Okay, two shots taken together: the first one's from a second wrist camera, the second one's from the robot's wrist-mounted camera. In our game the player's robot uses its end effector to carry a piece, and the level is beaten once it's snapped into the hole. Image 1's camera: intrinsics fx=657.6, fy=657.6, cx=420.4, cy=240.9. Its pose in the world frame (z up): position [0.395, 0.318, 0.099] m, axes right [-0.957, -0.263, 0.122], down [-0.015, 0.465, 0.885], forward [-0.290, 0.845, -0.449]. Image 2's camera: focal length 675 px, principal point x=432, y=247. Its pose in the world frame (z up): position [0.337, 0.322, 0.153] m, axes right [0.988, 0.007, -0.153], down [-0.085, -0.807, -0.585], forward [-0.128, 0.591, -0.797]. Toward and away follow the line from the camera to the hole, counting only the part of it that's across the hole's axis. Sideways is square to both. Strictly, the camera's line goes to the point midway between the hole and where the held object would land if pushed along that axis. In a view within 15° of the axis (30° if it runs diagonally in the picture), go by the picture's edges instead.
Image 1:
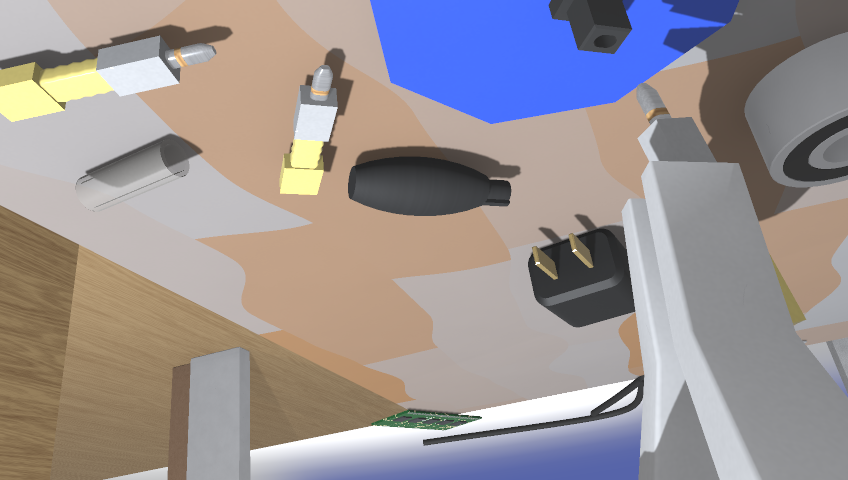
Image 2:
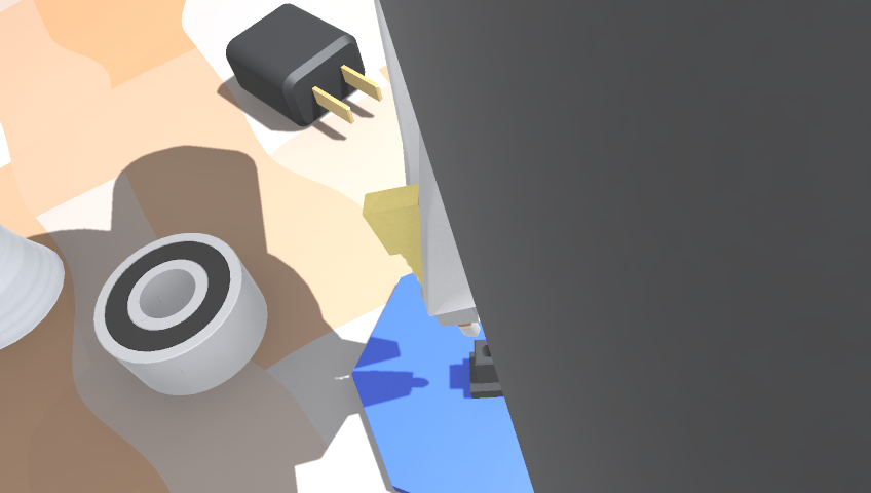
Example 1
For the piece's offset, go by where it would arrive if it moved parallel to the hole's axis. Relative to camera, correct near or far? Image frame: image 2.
Far
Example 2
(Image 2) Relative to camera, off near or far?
Near
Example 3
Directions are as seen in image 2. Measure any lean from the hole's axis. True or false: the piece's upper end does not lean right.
true
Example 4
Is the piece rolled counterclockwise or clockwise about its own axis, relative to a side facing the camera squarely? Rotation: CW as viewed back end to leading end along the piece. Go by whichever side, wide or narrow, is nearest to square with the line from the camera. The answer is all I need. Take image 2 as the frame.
clockwise
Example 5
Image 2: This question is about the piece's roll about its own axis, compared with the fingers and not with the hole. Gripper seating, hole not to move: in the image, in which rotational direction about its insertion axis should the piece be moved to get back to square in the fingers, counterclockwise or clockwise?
Counterclockwise
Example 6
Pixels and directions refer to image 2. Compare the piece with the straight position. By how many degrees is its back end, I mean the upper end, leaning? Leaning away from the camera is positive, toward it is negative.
+2°
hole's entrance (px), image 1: x=605, y=41
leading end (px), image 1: x=641, y=85
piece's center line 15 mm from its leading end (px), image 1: x=680, y=158
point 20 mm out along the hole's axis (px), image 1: x=635, y=131
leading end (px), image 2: x=474, y=334
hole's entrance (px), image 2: x=491, y=350
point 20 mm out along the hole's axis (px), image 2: x=482, y=304
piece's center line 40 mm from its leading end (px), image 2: x=402, y=218
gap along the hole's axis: 11.6 mm
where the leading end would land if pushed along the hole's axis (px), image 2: x=479, y=359
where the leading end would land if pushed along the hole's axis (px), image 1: x=624, y=34
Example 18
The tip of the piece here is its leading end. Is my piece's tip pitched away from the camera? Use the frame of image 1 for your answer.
No.
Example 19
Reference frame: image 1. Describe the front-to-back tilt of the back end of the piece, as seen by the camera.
Leaning away from the camera
